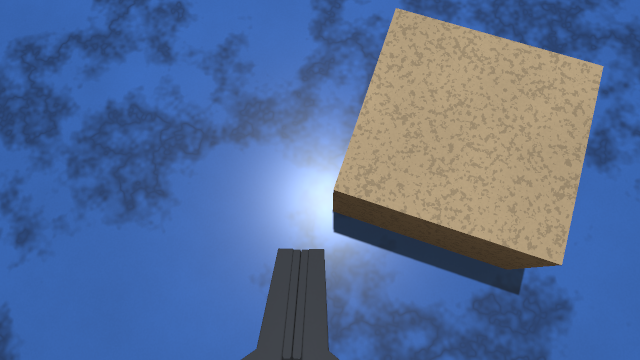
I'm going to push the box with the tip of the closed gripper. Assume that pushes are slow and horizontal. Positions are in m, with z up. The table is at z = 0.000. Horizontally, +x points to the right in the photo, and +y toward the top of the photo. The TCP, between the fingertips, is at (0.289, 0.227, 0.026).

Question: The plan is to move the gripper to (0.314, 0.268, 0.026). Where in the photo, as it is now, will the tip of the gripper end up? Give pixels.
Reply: (370, 158)

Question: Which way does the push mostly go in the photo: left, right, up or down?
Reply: up

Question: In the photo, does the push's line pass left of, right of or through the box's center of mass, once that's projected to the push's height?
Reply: Left of it

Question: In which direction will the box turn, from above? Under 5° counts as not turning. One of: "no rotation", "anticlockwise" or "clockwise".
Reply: clockwise
